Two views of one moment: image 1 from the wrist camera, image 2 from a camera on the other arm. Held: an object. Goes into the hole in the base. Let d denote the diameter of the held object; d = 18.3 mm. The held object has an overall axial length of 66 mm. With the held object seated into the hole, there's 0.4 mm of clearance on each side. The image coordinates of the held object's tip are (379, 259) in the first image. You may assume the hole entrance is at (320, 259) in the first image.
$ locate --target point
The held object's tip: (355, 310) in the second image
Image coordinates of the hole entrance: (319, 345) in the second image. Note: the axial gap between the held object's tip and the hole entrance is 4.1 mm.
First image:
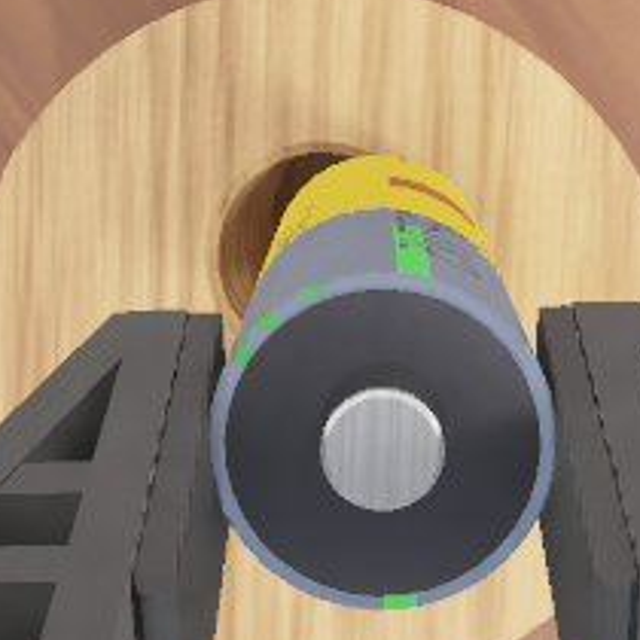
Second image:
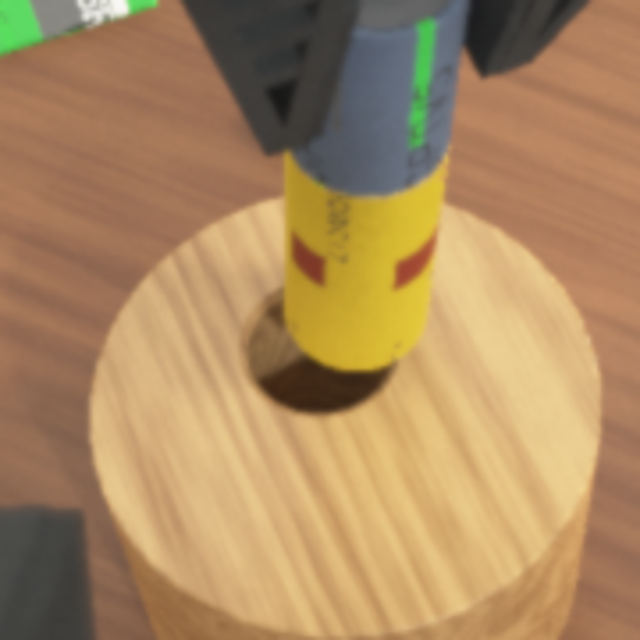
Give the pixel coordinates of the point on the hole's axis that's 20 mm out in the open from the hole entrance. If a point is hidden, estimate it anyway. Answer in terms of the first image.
(295, 289)

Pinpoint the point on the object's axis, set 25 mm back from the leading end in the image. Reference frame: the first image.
(379, 310)

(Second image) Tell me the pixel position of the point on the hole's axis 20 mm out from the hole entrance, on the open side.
(310, 261)

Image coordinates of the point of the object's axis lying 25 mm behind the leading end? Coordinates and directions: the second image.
(363, 196)

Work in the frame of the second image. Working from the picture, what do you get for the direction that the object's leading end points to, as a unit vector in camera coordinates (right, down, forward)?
[-0.05, 0.43, 0.90]

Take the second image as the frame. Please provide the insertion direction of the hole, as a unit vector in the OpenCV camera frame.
[0.02, 0.43, 0.90]

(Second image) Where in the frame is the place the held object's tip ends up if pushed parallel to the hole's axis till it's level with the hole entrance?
(357, 326)

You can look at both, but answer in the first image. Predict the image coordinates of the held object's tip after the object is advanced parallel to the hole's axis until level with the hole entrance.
(382, 253)

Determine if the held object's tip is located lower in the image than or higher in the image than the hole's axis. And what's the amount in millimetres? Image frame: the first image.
Higher, 0.5 mm

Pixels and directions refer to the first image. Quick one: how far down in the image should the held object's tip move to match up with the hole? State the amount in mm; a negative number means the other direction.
0.5

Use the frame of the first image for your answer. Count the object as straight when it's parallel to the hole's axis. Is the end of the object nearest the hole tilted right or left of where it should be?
left

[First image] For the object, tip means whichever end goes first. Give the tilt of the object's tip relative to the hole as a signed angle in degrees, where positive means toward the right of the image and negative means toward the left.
-4°

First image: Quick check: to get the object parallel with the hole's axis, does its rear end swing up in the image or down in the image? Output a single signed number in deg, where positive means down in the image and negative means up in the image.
-2

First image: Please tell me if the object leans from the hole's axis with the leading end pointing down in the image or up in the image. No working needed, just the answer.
Up

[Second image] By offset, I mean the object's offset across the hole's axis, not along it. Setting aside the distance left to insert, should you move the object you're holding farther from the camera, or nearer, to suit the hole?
Nearer

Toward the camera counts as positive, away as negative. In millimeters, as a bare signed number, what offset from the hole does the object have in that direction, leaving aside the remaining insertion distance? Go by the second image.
-2.4
